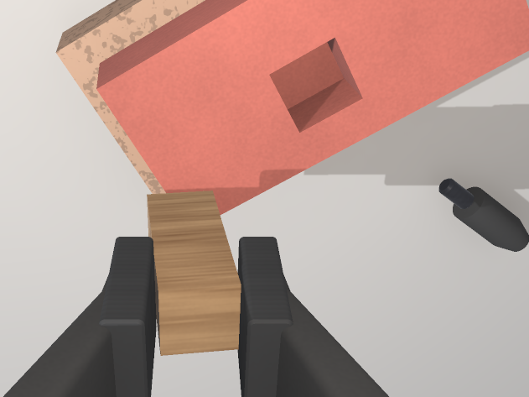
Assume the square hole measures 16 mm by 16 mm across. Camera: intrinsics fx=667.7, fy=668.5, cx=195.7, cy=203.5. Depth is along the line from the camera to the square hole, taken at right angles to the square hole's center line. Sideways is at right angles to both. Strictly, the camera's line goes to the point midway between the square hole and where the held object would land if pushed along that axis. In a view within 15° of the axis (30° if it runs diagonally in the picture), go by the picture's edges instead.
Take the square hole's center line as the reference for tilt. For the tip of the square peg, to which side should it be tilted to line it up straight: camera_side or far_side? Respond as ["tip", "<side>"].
["tip", "far_side"]
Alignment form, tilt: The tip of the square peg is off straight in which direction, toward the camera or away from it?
The tip is off straight by 2° toward the camera.
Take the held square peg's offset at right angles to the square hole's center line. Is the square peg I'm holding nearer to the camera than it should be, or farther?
It's farther than it should be.
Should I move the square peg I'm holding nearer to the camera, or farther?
I should move it nearer.
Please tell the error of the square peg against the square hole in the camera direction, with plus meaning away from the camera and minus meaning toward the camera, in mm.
+18.6 mm
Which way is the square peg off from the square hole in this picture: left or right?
left
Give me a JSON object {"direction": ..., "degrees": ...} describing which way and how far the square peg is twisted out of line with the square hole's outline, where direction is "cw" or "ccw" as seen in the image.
{"direction": "cw", "degrees": 29}
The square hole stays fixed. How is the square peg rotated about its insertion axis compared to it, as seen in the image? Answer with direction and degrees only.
clockwise 29 degrees
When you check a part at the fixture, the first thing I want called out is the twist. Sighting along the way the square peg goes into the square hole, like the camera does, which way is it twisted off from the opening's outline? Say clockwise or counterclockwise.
clockwise
